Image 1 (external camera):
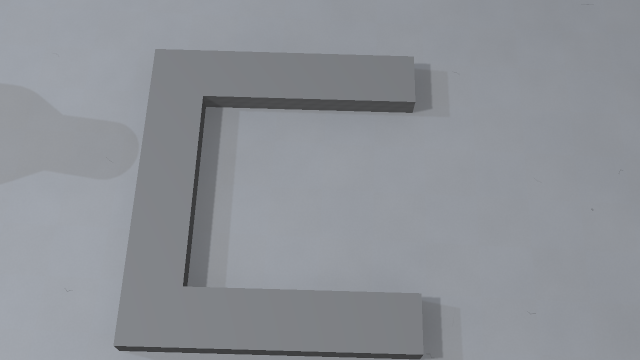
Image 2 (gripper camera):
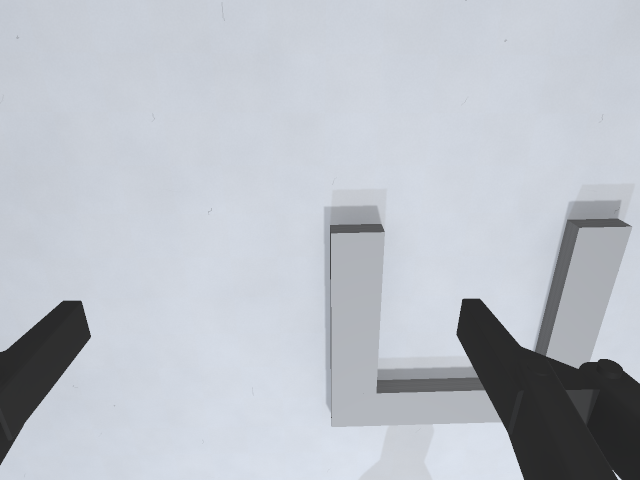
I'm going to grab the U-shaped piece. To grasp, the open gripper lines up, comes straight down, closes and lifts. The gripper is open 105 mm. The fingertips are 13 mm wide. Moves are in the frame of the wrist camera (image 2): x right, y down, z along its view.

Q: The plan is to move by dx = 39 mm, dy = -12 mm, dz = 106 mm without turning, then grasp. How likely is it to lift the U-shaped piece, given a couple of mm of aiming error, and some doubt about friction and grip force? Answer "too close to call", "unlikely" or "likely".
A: likely
